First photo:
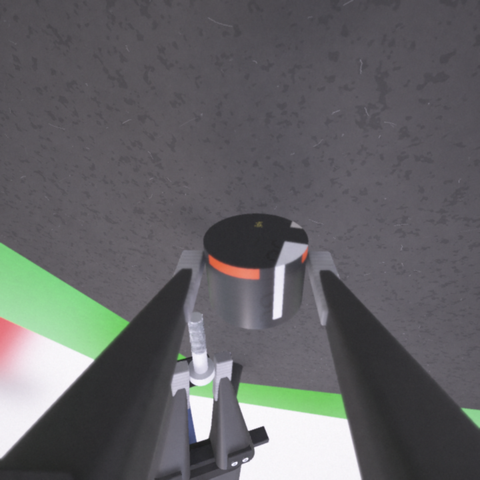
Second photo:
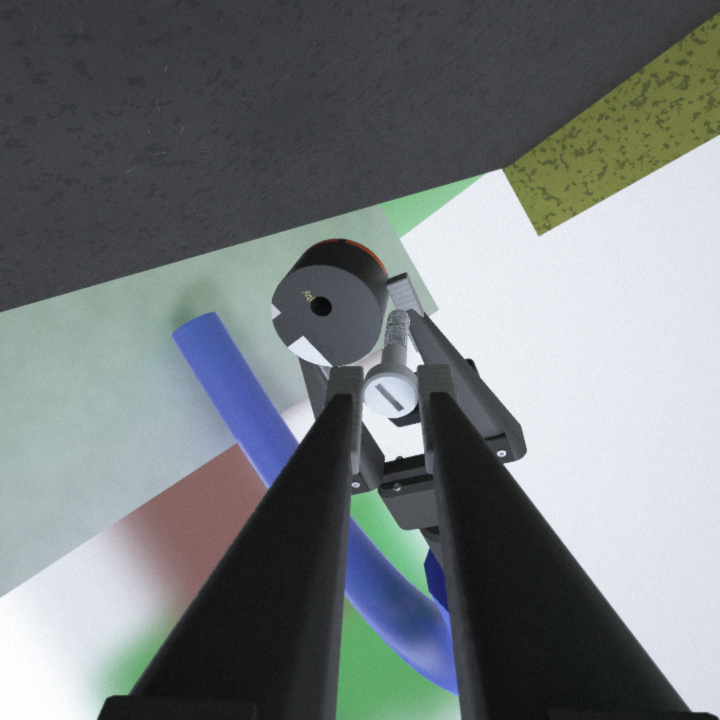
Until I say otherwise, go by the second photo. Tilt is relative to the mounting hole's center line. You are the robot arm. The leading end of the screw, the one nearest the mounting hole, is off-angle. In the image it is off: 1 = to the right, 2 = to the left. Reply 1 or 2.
2
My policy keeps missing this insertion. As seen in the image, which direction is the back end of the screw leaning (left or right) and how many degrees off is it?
Right, 2 degrees
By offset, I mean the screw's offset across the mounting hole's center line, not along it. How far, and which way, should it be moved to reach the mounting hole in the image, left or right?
28.4 mm left
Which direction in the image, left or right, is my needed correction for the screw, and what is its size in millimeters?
Left, 28.4 mm
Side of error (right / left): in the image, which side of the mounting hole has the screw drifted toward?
Right
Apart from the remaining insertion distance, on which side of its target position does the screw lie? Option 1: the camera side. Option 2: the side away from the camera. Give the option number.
1
